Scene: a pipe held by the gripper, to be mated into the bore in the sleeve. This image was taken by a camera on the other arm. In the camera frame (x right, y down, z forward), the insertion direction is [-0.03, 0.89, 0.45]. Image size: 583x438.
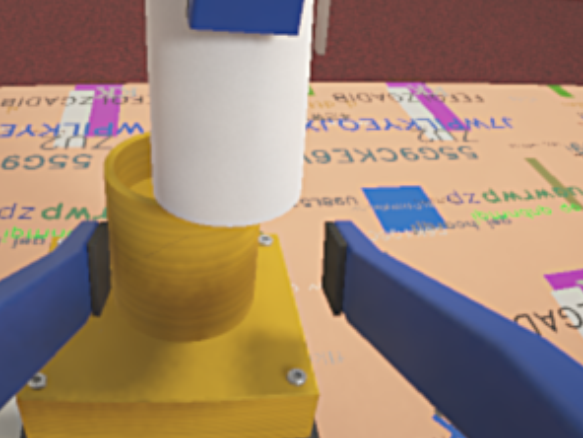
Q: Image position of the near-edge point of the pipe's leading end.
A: x=228, y=226

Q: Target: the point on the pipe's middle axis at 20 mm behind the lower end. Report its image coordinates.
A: x=228, y=106

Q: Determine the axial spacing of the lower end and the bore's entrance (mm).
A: 5.5

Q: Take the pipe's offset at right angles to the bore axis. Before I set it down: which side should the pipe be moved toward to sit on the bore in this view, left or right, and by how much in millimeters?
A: Left, 10.8 millimeters

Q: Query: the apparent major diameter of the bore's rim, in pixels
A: 141

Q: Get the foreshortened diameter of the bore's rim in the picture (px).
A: 70

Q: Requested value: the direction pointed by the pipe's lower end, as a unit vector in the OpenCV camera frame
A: [0.00, 0.91, 0.41]

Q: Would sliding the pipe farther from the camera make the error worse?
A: No

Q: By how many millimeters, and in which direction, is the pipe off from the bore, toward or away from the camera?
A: 20.0 mm toward the camera

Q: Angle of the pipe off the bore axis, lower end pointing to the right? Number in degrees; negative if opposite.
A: +1

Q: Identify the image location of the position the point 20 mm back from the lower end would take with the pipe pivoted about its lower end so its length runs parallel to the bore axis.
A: x=230, y=107

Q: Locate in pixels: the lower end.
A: x=226, y=186

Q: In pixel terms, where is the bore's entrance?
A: x=183, y=163

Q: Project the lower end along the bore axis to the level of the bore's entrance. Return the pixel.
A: x=226, y=206

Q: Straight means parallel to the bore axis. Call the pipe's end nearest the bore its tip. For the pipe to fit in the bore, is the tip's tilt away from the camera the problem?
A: No
